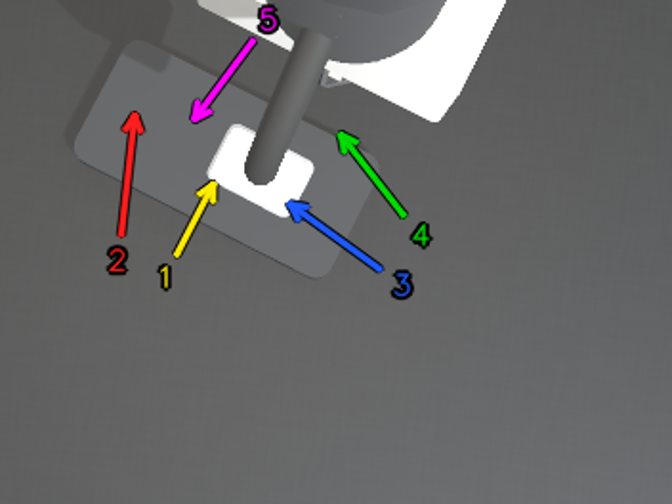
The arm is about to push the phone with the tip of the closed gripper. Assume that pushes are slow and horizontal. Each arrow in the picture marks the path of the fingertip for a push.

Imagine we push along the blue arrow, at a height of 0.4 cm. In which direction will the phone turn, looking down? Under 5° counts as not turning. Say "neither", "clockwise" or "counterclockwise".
neither
